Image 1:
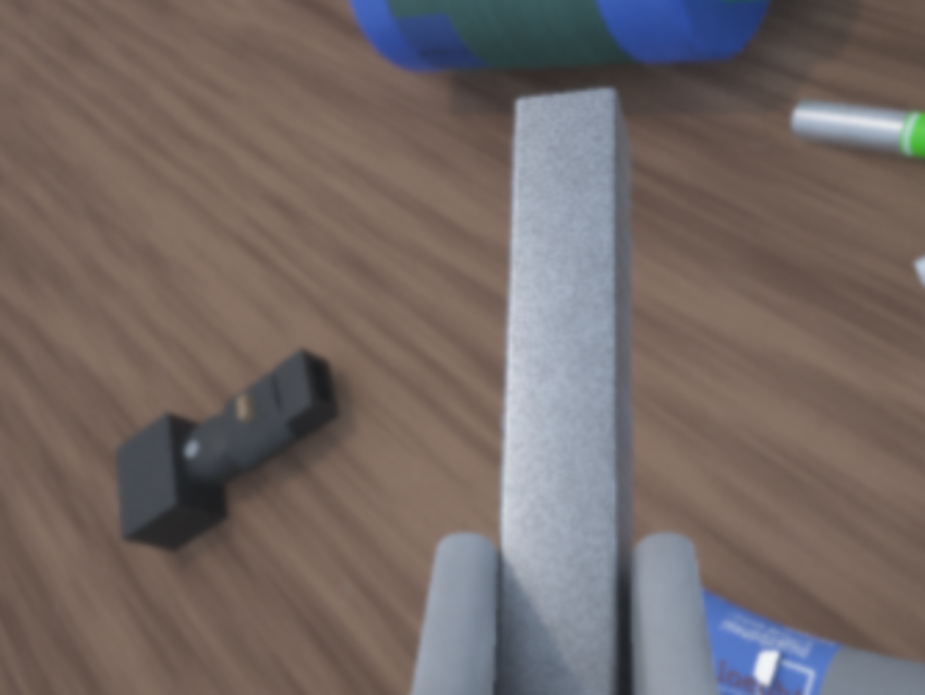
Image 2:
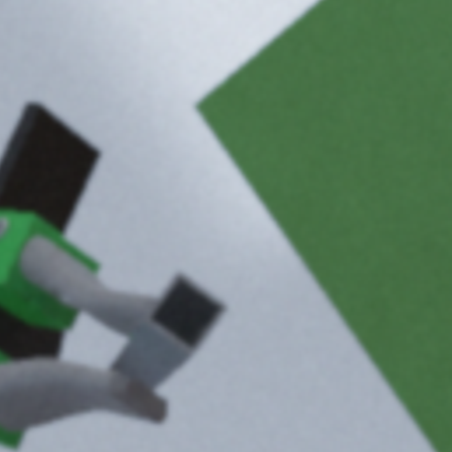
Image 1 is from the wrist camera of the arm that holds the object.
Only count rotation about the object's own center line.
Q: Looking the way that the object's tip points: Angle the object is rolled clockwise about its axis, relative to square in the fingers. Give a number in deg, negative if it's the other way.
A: -12

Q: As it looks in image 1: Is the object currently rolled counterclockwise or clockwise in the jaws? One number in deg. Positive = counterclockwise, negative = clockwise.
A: 12
